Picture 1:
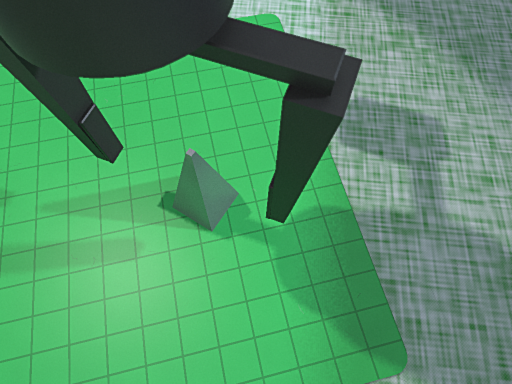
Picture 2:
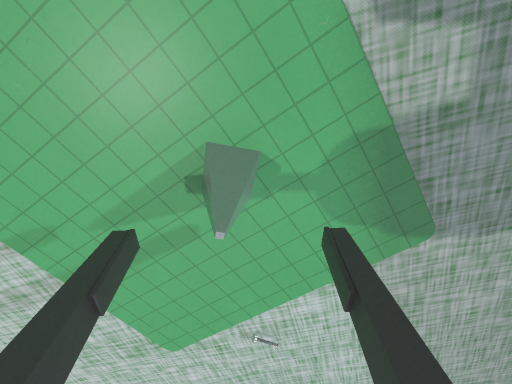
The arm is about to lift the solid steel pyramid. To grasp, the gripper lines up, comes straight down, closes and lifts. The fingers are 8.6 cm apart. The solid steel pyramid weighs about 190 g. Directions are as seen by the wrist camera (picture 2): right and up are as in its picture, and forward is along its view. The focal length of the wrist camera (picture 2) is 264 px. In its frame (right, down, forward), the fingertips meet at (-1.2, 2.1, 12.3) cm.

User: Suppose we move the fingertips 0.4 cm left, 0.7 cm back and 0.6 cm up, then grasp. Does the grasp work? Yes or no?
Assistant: Yes
